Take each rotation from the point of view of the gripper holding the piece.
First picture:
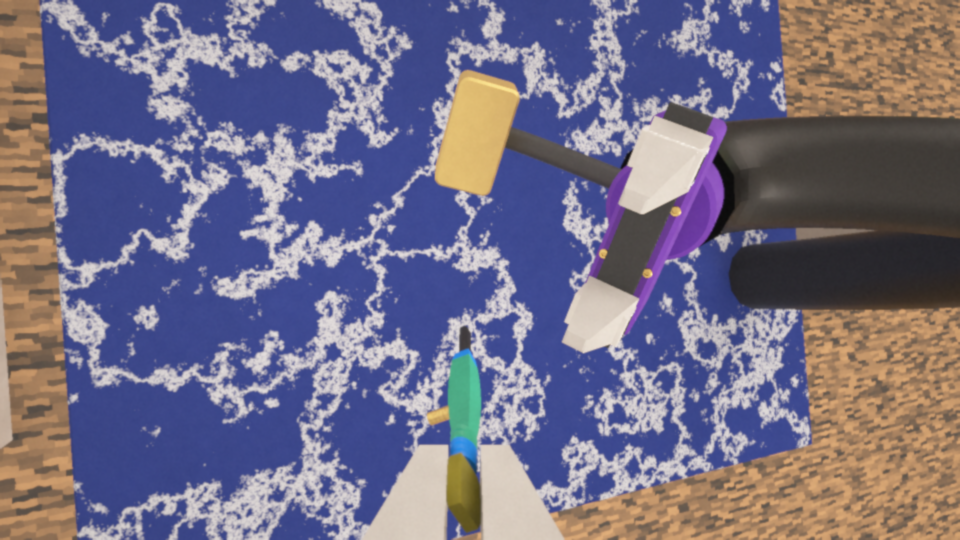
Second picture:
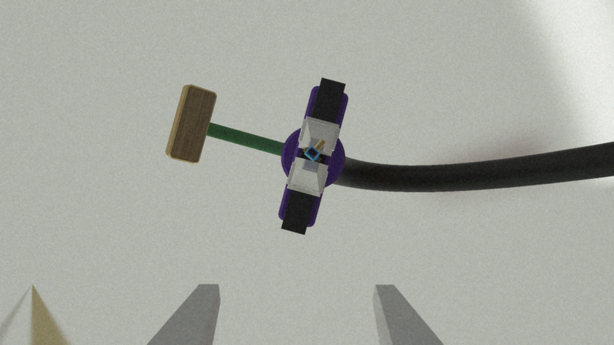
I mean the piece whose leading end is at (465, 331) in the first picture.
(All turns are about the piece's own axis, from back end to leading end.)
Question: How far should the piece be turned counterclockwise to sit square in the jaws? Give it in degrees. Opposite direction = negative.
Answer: -25
